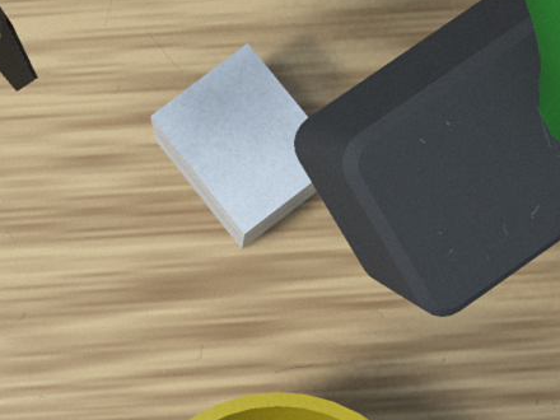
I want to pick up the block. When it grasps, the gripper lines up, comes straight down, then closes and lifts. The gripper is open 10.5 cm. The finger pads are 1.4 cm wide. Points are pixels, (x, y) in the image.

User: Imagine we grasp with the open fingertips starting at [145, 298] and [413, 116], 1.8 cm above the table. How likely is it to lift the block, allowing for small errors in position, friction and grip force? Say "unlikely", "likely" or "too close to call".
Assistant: likely
